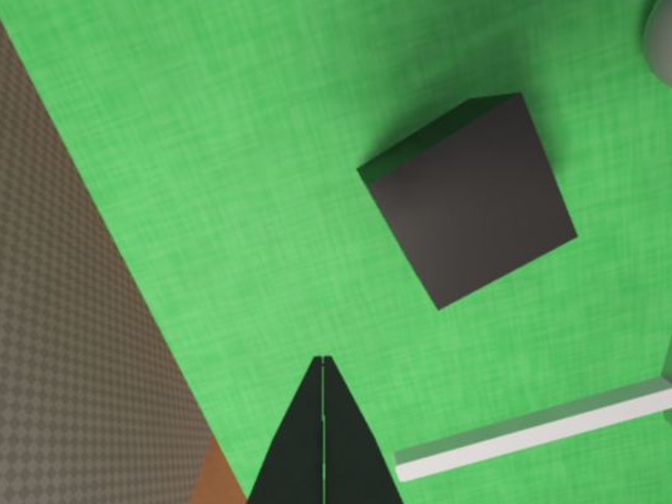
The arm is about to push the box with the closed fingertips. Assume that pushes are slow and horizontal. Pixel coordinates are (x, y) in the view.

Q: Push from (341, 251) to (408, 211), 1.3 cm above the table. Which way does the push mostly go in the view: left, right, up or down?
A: right

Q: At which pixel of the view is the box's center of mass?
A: (454, 199)

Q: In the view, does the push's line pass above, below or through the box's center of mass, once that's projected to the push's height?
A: Through it

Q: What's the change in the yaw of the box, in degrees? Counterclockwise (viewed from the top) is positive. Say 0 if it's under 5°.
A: 0
